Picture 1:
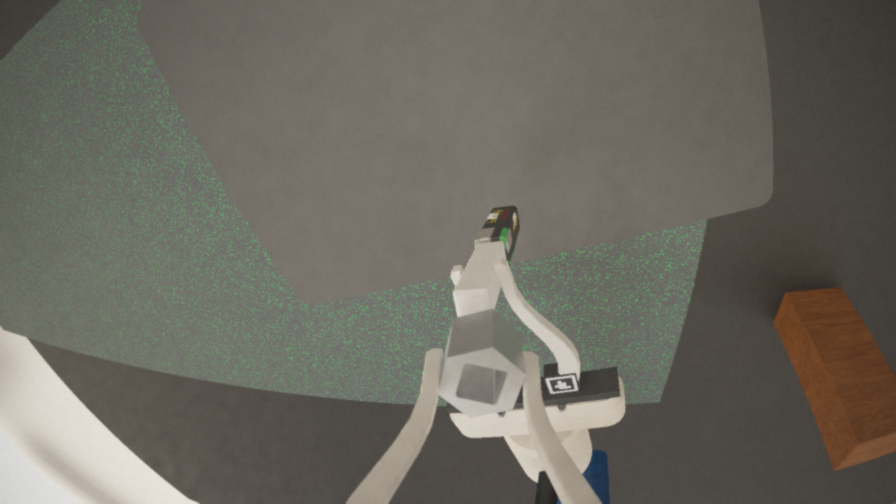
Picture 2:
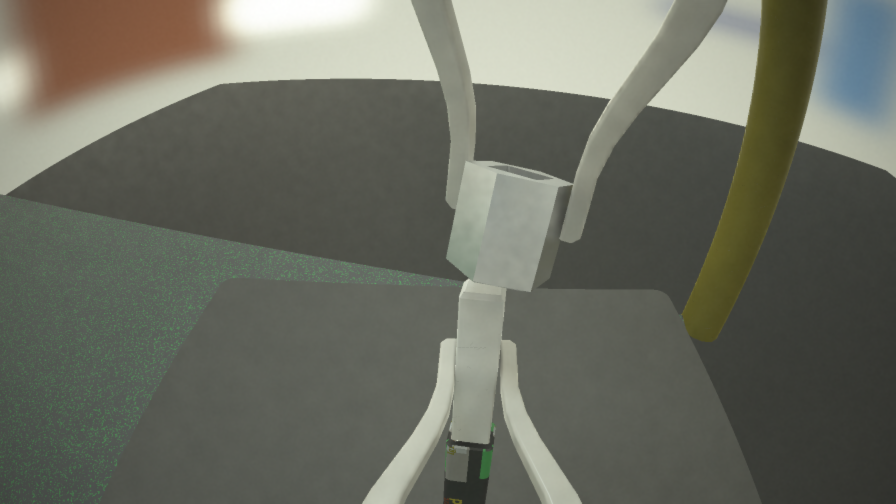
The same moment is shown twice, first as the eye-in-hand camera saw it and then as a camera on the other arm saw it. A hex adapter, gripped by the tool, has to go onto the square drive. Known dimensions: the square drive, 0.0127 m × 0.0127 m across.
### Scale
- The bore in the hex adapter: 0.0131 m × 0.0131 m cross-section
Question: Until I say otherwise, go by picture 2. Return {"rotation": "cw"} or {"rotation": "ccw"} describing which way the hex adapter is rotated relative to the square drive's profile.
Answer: {"rotation": "cw"}

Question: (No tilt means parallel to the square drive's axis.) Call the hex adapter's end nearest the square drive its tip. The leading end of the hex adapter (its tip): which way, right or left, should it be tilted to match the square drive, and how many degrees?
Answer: Right, 8°

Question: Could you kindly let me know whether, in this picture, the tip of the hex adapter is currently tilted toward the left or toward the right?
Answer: The tip is tilted toward the left.

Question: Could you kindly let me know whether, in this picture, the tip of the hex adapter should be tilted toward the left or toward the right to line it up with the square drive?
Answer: The tip should be tilted toward the right.

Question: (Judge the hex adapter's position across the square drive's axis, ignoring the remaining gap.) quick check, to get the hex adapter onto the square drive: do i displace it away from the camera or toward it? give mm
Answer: away from the camera, 10 mm

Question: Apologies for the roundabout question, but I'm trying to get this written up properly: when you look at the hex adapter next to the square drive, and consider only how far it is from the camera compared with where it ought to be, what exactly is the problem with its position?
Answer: It's too close to the camera

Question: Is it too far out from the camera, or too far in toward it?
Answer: Too far in toward the camera, 10 mm.

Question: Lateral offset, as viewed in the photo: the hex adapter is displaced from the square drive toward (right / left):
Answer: Right

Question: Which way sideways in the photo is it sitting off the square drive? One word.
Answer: right
